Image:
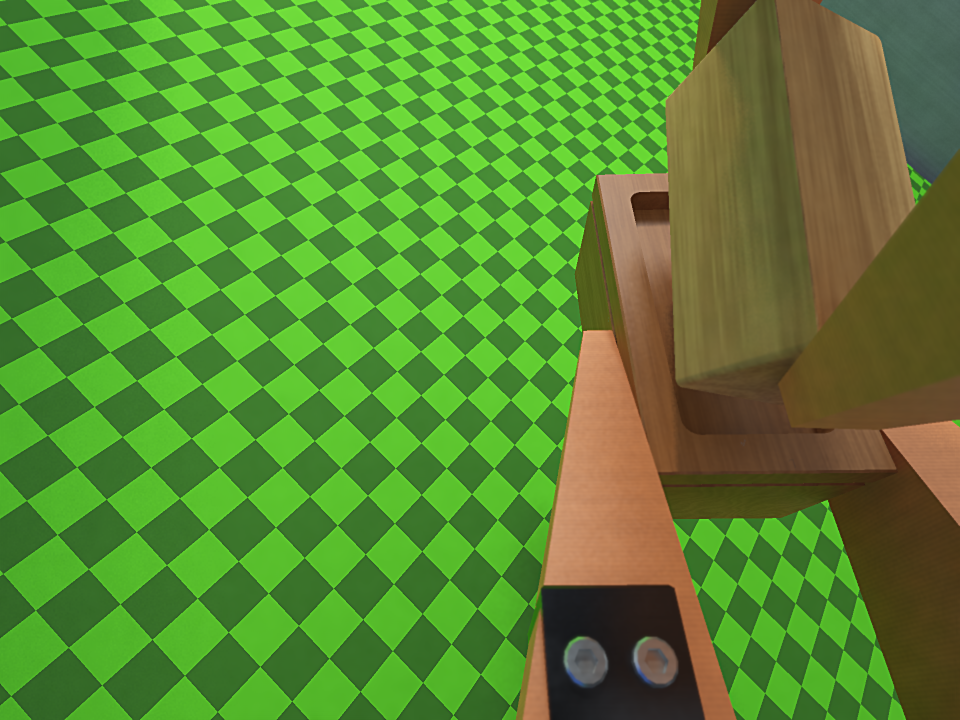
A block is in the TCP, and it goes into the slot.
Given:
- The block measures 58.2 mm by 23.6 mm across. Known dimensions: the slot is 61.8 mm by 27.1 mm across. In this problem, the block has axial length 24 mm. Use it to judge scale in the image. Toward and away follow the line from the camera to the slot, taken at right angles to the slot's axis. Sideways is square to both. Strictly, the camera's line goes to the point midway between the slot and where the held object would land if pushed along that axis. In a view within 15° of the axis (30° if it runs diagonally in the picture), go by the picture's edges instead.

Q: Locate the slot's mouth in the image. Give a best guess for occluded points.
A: (718, 293)

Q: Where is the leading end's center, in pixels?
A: (721, 243)

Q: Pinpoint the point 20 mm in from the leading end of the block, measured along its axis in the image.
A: (830, 179)

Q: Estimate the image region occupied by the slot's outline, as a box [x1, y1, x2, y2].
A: [628, 189, 842, 435]

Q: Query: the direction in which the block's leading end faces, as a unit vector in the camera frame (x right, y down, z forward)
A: [-0.33, 0.24, 0.91]

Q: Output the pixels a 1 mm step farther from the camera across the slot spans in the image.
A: 3.7

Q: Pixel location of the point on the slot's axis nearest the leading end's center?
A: (746, 250)

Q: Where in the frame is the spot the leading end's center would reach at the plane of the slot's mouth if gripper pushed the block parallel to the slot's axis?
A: (696, 286)

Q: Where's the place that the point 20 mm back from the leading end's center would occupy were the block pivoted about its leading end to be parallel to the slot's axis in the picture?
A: (777, 147)

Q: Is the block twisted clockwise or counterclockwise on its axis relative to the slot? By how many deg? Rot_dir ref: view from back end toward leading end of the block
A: clockwise, 3°

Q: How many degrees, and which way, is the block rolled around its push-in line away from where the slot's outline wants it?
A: 3° clockwise.

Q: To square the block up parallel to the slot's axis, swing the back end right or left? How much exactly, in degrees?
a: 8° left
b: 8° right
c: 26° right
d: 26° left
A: d

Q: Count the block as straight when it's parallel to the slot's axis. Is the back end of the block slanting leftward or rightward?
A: It slants rightward.

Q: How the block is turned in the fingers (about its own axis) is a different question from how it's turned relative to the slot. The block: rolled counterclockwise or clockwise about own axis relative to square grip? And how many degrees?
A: counterclockwise, 3°
